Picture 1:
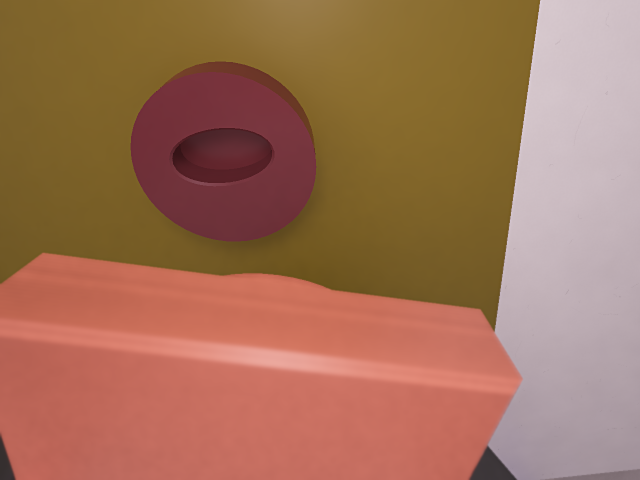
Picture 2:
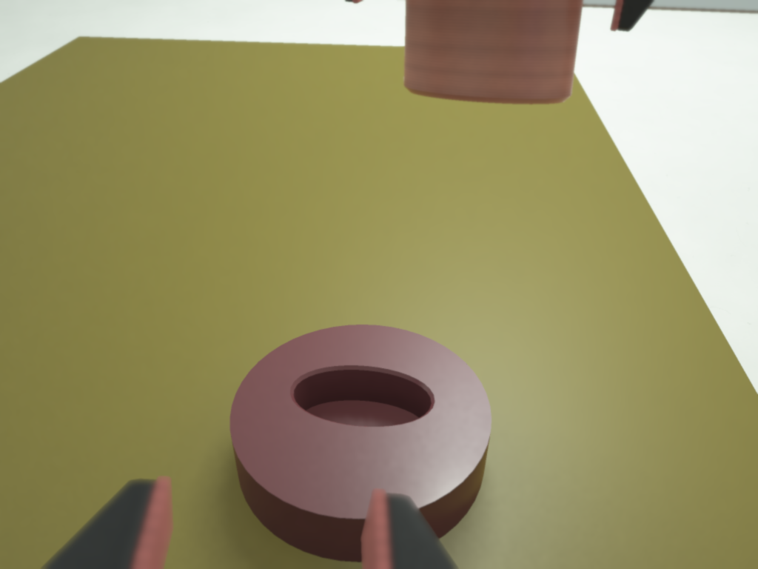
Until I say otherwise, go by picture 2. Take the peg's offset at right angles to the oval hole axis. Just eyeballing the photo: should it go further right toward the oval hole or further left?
It should go further left.
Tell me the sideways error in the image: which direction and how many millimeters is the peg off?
Right, 25 mm
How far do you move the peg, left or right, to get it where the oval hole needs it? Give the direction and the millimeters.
25 mm left
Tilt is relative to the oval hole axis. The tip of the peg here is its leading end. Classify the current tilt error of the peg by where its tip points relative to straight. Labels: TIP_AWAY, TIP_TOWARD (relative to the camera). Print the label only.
TIP_TOWARD
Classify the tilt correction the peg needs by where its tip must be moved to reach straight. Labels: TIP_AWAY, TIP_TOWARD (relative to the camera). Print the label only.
TIP_AWAY
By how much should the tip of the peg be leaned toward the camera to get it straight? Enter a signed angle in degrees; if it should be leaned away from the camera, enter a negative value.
-9°
